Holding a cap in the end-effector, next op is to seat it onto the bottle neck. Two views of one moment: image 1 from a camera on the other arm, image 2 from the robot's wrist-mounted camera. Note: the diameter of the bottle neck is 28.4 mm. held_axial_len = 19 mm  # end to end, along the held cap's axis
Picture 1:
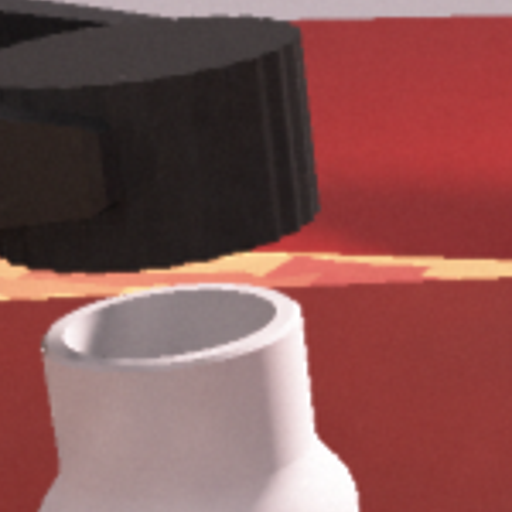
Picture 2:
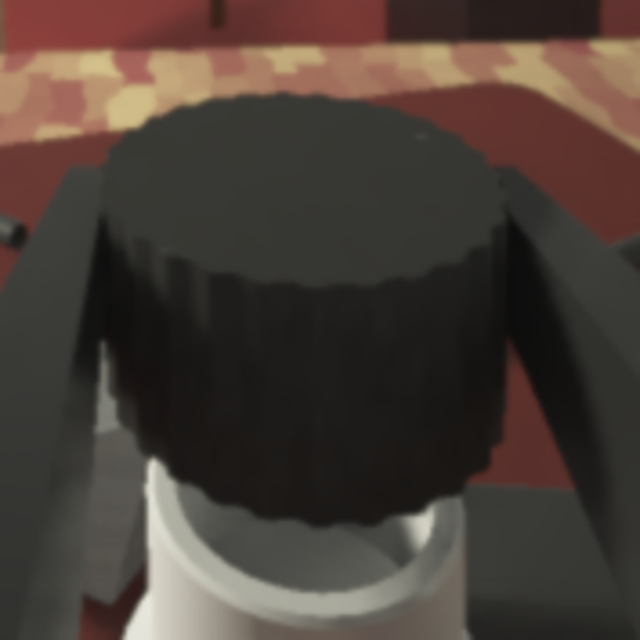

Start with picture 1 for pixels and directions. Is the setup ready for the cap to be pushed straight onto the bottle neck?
Yes. It's lined up and straight, so guide it straight on.
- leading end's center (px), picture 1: (156, 224)
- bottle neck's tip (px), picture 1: (170, 322)
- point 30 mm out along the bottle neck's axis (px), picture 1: (132, 48)
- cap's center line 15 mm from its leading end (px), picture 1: (137, 86)
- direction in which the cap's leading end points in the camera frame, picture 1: [0.11, 0.93, 0.35]
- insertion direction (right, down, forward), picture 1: [0.11, 0.93, 0.35]
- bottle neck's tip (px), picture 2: (301, 481)
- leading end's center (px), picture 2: (299, 369)
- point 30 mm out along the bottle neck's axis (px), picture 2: (295, 169)
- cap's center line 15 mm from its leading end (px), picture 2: (296, 212)
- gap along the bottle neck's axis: 11.0 mm
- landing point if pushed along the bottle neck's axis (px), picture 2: (301, 481)
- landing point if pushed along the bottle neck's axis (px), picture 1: (169, 322)
